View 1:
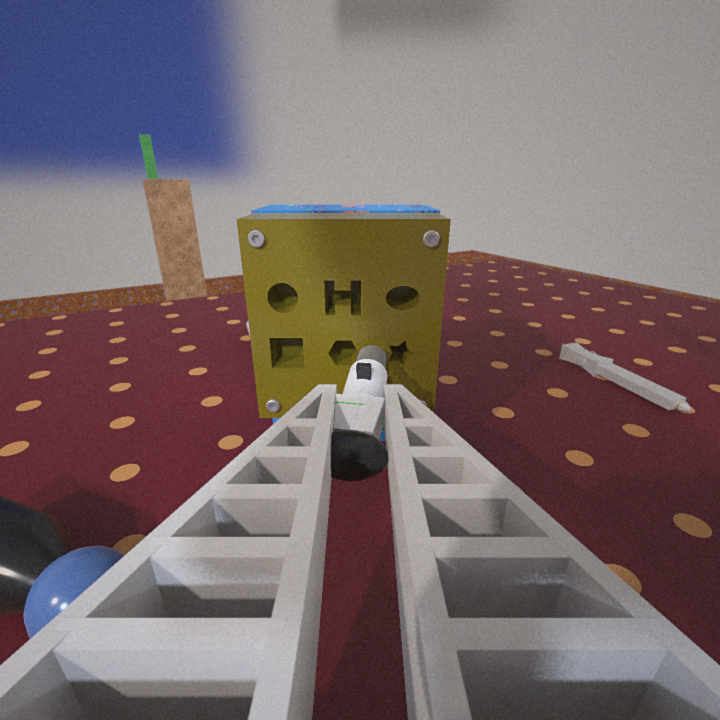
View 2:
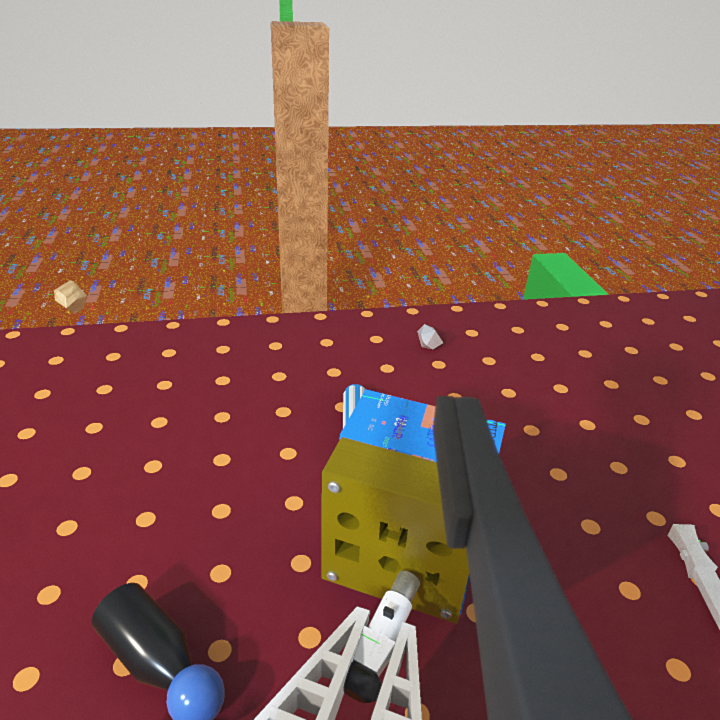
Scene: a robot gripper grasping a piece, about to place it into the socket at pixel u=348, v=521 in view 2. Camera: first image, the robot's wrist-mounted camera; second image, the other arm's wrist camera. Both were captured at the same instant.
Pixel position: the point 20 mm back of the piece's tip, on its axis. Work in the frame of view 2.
(388, 620)
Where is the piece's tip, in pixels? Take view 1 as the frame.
(372, 357)
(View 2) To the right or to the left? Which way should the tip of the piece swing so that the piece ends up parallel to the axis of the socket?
left
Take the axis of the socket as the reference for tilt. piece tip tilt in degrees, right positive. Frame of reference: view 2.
6.9
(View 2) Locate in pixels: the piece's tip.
(409, 578)
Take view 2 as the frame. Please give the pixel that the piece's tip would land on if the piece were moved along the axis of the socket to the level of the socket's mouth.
(411, 571)
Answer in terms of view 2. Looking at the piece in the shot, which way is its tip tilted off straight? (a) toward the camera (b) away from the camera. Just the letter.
a
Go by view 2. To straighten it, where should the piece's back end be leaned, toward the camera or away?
It should be leaned toward the camera.
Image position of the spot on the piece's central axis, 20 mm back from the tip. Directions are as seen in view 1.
(364, 392)
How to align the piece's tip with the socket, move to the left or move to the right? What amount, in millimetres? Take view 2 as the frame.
left, 31.5 mm
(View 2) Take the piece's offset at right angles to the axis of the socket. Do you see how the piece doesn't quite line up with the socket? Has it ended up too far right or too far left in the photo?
It's ended up too far right.
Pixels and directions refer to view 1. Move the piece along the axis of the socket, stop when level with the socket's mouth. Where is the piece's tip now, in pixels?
(372, 353)
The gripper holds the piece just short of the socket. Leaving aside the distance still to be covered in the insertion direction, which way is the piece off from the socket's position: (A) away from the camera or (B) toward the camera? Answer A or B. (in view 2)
A
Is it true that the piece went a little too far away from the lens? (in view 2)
Yes
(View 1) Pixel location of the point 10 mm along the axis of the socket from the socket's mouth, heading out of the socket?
(276, 307)
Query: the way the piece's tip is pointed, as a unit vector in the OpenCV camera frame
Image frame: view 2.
[0.47, -0.59, 0.66]
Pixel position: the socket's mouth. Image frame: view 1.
(282, 298)
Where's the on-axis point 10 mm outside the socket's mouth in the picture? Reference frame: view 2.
(339, 539)
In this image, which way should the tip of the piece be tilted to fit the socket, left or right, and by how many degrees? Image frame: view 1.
Left, 6.4 degrees
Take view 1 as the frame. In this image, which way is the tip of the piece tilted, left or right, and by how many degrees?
Right, 6.4 degrees
